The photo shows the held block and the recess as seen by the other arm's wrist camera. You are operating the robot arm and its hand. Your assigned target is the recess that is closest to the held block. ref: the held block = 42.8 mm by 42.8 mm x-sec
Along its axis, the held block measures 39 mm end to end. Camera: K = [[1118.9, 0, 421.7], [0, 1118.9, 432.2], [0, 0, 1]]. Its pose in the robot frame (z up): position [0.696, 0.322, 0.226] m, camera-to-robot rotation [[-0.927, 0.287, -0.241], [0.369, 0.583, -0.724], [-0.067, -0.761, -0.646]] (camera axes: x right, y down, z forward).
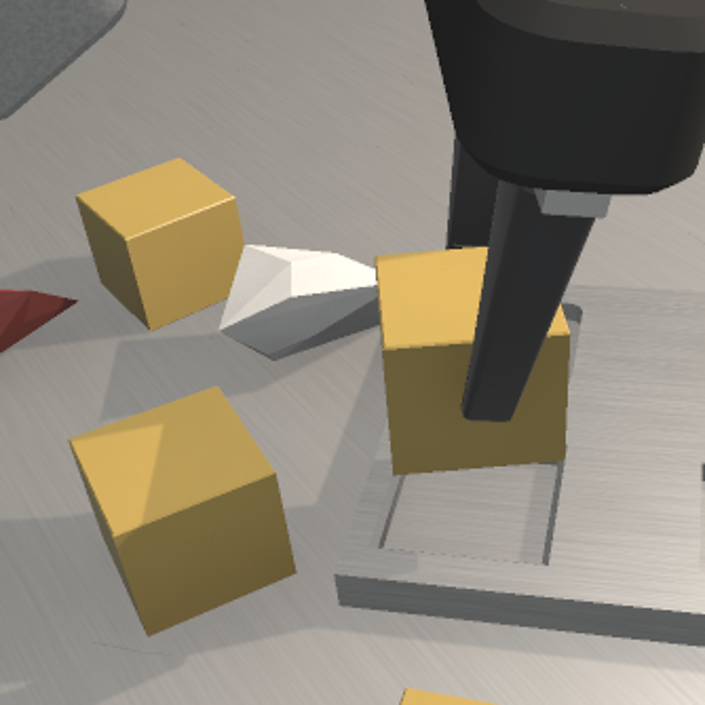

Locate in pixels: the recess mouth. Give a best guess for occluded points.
x=472, y=493

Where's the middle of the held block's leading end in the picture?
x=469, y=417

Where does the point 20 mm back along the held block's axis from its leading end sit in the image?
x=468, y=354

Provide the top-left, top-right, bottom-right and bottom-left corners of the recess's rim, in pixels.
x=411, y=436, x=559, y=448, x=541, y=559, x=377, y=542

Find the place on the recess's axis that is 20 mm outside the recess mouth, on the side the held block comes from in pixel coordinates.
x=469, y=438

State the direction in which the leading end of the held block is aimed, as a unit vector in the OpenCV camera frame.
[0.05, 0.78, 0.62]

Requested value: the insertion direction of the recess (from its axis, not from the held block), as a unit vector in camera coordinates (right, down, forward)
[0.07, 0.76, 0.65]

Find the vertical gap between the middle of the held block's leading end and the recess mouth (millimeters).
26.2 mm

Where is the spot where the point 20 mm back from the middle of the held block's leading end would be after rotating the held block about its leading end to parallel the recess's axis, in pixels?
x=466, y=356

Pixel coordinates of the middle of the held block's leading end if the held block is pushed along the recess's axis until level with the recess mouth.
x=473, y=489

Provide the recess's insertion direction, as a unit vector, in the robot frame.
[0.00, 0.00, -1.00]

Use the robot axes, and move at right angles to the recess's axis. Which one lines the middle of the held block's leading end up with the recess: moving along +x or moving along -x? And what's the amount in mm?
+x, 0.9 mm

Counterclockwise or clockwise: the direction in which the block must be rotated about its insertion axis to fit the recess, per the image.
clockwise

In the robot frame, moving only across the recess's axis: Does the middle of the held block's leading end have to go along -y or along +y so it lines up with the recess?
+y

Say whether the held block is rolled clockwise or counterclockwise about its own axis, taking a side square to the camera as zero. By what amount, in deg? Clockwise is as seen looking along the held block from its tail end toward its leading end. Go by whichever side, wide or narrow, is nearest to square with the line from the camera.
counterclockwise, 6 deg

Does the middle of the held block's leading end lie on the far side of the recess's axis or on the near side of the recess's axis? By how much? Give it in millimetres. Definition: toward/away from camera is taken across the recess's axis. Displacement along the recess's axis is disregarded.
far side, 1.5 mm

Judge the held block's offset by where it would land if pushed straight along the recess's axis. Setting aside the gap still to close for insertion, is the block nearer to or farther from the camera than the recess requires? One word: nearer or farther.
farther

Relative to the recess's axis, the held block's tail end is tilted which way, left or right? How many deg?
right, 1 deg

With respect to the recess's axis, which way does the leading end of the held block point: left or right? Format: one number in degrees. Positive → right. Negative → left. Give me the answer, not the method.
-1

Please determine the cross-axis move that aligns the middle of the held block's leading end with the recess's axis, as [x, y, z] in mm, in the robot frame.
[0.9, 1.2, 0.0]

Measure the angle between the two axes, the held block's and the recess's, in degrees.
2 deg
